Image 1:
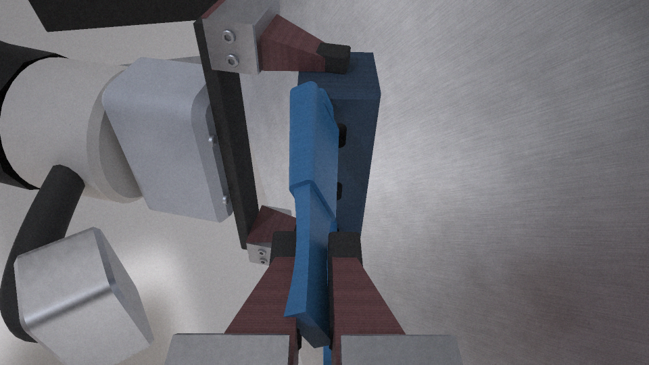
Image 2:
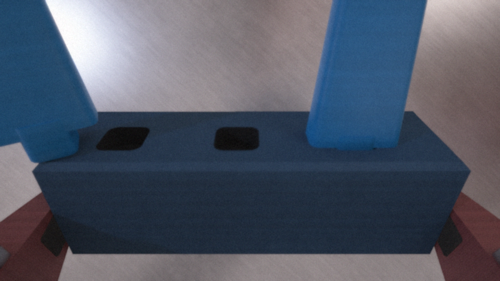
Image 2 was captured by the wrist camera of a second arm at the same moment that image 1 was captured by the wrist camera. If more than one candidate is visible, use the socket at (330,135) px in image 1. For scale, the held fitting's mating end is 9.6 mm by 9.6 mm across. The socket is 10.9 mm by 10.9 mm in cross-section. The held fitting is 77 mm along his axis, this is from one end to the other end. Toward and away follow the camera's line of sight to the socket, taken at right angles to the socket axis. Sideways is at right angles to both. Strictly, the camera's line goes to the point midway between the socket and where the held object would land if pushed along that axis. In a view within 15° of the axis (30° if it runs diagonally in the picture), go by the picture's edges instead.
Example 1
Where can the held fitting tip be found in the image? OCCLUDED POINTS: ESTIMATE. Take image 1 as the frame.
(315, 103)

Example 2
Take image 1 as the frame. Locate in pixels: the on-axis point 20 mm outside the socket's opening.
(331, 175)

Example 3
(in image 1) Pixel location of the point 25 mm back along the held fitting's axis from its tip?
(314, 150)

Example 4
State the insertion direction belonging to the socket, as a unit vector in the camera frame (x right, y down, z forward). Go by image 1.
[0.00, -0.71, 0.71]

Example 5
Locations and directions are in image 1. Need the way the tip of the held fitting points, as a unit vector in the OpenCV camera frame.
[0.00, -0.67, 0.74]

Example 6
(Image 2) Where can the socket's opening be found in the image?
(124, 138)

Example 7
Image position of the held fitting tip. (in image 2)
(56, 148)

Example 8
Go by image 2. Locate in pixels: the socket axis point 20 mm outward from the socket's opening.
(102, 57)

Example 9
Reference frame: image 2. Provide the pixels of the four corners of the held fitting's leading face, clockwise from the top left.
(37, 144), (79, 134), (77, 153), (31, 165)

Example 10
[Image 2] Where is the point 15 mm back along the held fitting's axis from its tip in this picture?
(27, 87)

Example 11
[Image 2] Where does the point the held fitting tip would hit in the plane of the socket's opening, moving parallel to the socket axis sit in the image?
(57, 150)

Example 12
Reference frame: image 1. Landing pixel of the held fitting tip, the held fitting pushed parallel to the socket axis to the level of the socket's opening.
(315, 102)

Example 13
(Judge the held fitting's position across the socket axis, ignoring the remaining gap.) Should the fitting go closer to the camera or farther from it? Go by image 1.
Farther

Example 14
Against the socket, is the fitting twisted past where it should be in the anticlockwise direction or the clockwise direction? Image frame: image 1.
anticlockwise

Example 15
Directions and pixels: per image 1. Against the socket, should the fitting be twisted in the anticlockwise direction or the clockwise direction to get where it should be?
clockwise

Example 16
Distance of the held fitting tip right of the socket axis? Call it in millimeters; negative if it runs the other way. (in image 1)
-5.0

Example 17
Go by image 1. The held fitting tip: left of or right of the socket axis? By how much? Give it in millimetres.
Left, 5.0 mm

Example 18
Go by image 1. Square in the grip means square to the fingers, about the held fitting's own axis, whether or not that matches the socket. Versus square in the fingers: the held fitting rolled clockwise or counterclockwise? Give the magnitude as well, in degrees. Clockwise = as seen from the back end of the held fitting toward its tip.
Counterclockwise, 25 degrees

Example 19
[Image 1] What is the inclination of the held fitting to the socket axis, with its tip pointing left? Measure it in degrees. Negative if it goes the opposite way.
0

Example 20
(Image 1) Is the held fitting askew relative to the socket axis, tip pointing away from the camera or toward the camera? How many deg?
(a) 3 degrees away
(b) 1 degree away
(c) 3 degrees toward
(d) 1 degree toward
a

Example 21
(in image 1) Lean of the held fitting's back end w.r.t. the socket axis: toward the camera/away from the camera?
Toward

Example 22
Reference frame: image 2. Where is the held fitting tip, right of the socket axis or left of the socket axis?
Left

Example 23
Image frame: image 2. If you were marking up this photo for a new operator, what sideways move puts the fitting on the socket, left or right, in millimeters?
Right, 14.2 mm
